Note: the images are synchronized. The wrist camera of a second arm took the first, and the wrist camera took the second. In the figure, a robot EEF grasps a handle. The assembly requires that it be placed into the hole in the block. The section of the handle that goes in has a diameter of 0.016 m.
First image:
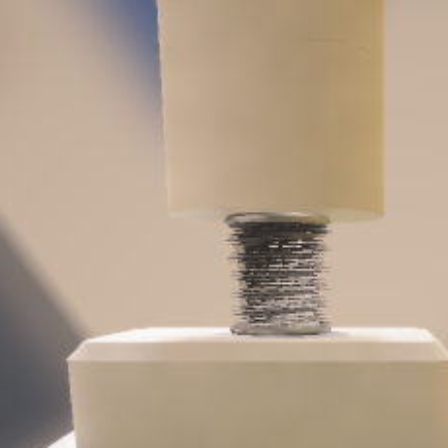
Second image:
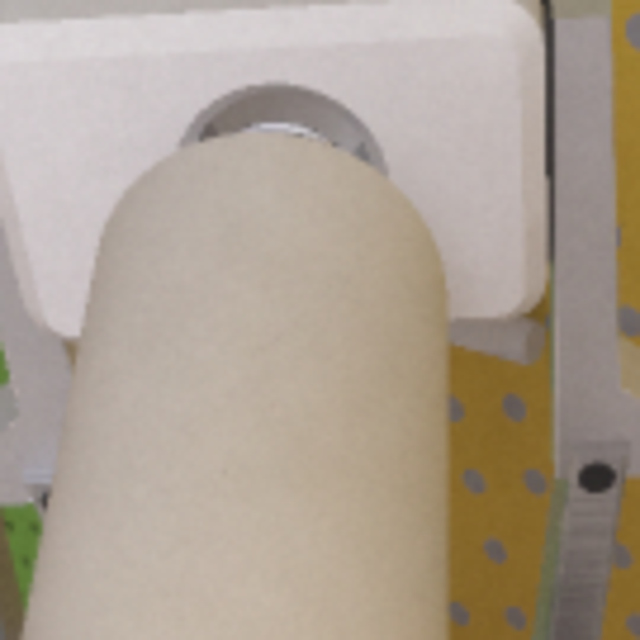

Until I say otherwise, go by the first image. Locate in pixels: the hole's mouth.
(282, 333)

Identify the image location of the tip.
(281, 332)

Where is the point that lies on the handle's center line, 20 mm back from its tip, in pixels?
(277, 194)

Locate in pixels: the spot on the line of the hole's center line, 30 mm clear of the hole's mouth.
(276, 123)

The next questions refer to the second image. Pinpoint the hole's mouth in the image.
(281, 187)

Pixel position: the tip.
(281, 194)

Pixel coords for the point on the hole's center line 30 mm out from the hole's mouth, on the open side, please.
(263, 381)

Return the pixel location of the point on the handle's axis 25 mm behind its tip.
(266, 351)

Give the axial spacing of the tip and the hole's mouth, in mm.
0

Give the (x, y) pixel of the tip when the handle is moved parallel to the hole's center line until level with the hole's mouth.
(281, 193)

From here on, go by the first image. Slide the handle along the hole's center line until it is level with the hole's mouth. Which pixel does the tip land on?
(281, 334)

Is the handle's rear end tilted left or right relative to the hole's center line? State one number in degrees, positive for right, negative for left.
0

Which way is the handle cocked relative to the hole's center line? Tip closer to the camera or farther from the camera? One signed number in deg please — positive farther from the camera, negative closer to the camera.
0

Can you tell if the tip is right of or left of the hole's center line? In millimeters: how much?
0 mm

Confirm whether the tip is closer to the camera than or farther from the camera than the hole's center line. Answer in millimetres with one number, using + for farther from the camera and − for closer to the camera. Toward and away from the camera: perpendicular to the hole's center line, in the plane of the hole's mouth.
-1

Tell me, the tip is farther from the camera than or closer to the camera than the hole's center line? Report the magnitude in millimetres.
1 mm closer
